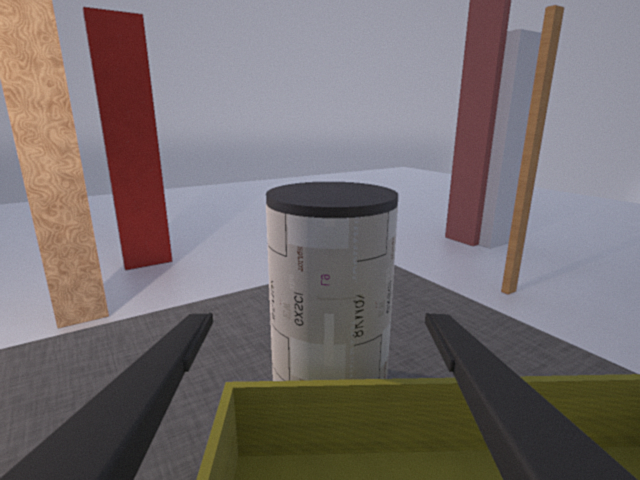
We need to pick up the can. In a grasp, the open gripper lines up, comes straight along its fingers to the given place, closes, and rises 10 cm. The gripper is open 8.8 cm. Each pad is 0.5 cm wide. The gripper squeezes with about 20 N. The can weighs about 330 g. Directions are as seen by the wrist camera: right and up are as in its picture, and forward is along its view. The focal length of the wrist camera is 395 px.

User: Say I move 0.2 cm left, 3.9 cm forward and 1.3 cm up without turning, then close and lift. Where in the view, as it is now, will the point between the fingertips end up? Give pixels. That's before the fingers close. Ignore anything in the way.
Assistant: [315, 277]

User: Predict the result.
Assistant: It's held firmly, and lifts cleanly.

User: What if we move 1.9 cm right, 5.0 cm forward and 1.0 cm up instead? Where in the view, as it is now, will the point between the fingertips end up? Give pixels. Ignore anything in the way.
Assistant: [355, 280]

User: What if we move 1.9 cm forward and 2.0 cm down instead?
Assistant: [319, 353]
